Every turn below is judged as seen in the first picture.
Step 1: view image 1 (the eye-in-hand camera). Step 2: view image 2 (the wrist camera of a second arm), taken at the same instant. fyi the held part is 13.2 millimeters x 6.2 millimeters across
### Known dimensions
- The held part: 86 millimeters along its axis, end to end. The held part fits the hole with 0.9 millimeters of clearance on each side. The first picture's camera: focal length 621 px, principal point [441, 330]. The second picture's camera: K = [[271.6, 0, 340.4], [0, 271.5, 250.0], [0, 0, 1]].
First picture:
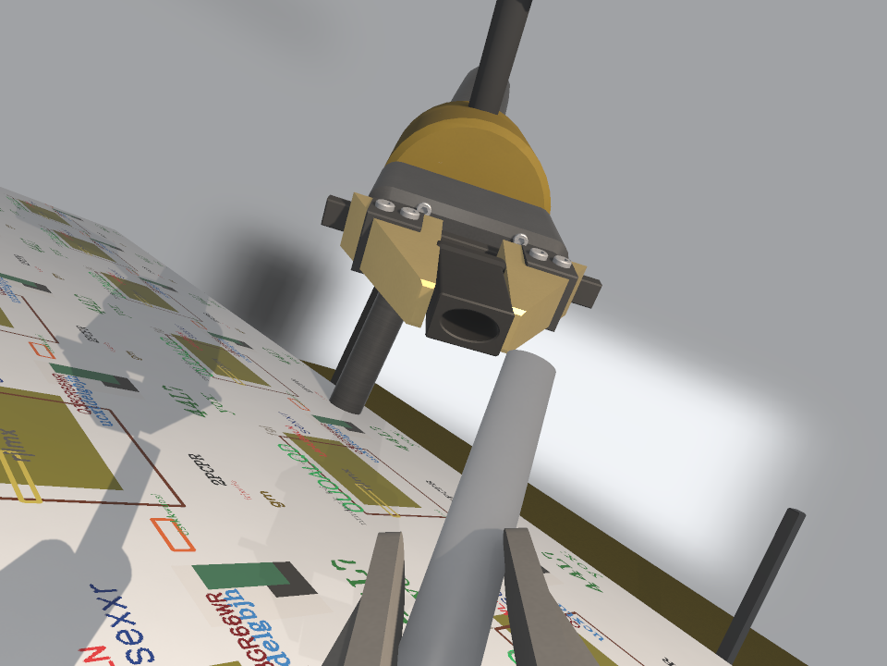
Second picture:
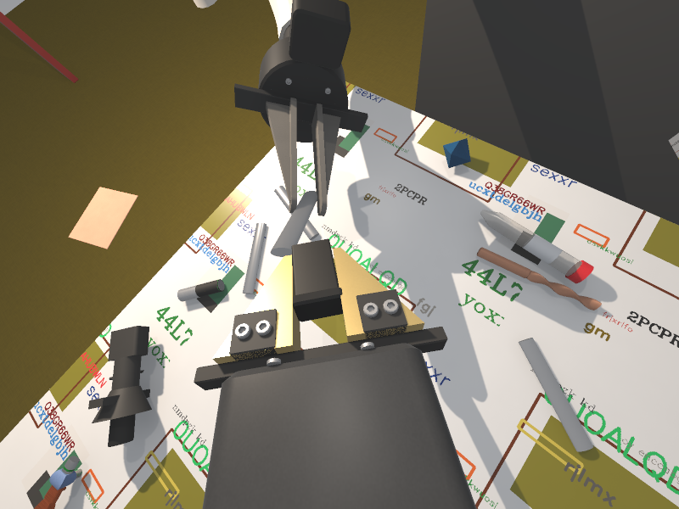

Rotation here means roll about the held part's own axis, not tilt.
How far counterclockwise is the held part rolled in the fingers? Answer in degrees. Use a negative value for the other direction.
-18
